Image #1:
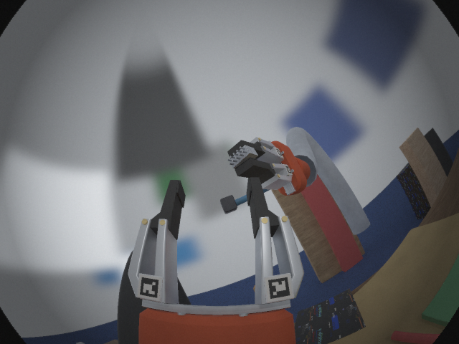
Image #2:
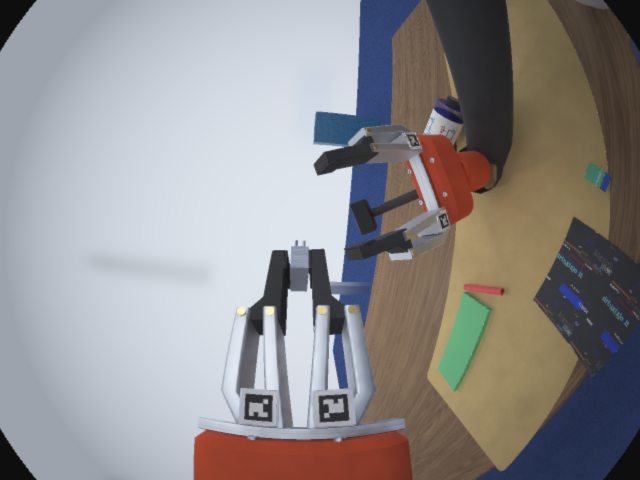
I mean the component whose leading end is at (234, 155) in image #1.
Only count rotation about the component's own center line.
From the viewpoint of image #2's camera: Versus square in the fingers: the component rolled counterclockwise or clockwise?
clockwise
